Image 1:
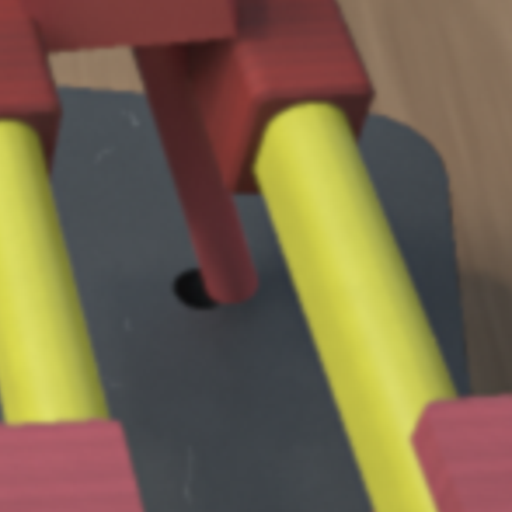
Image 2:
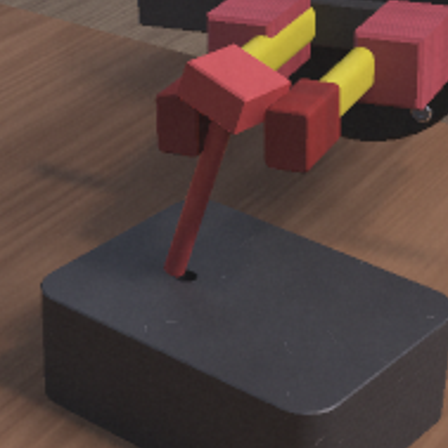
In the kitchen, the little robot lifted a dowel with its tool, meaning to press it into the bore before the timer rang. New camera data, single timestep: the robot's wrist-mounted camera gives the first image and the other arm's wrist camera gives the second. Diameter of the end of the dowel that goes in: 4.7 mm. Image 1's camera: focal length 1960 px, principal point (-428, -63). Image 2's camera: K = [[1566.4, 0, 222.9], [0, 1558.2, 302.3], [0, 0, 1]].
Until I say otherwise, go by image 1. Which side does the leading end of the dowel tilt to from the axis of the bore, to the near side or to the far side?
Far side
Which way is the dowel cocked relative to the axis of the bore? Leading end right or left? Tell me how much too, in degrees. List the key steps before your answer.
Leading end at (231, 283)
30 mm back along its center line: (170, 82)
If it were straight, that would be at (266, 64)
The difference has a component of 91.8 px left
At about 12.27 px/mm, that's 91.8 / 12.27 = 7.5 mm
Its top leans asin(7.5 / 30) = 14° that way, so its leading end points right
=> Right, 14 deg
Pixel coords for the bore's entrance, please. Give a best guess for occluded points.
(199, 289)
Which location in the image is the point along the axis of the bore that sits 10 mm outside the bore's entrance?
(208, 222)
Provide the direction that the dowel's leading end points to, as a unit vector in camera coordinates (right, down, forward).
[0.38, 0.69, 0.62]
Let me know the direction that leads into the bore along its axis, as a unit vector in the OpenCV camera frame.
[0.13, 0.74, 0.66]
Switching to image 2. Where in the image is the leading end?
(174, 269)
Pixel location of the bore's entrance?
(186, 276)
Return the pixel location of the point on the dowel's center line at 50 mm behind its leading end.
(237, 78)
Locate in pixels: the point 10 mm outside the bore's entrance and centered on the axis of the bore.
(186, 236)
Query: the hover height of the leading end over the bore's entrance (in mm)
0.8 mm
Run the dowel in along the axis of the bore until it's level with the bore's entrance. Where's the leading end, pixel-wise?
(174, 272)
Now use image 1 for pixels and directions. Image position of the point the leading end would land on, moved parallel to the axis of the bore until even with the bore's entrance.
(231, 288)
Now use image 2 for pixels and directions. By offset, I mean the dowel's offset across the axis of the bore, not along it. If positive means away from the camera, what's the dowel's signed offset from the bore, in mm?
+1.4 mm
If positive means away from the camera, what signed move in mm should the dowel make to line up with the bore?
-1.4 mm
